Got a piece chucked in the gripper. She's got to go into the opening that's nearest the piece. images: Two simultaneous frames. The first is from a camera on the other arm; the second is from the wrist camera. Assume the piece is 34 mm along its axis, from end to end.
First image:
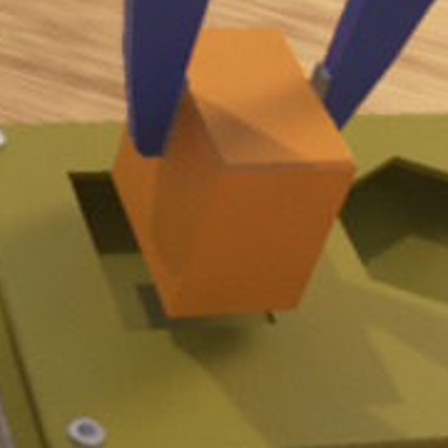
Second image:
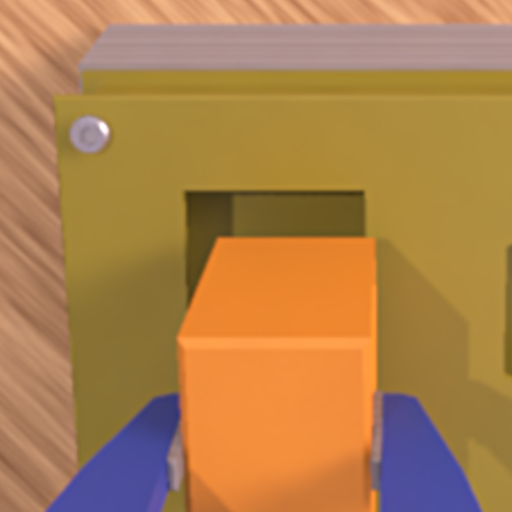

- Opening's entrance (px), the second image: (276, 313)
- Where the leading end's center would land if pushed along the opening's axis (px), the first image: (193, 258)
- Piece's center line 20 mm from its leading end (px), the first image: (229, 157)
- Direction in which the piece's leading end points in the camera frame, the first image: [-0.13, 0.70, 0.71]
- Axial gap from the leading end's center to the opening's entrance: 3.8 mm
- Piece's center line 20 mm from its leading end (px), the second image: (287, 414)
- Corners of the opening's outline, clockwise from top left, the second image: (182, 190), (365, 190), (366, 430), (192, 430)
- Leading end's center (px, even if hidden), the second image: (299, 346)
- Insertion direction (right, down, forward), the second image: [0.00, -0.22, 0.97]
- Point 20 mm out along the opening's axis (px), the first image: (196, 161)
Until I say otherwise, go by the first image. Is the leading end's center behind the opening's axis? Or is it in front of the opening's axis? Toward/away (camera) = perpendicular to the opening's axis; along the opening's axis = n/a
In front
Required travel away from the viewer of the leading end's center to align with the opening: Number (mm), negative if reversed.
1.2
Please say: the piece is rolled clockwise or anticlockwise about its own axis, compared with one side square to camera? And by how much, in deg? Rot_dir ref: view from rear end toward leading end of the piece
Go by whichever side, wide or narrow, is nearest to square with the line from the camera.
31 degrees anticlockwise
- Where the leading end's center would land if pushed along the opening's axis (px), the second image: (301, 334)
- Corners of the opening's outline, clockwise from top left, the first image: (66, 172), (205, 167), (276, 323), (125, 331)
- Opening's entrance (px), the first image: (167, 245)
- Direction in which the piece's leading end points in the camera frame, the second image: [0.00, -0.22, 0.97]
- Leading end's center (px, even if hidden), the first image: (199, 243)
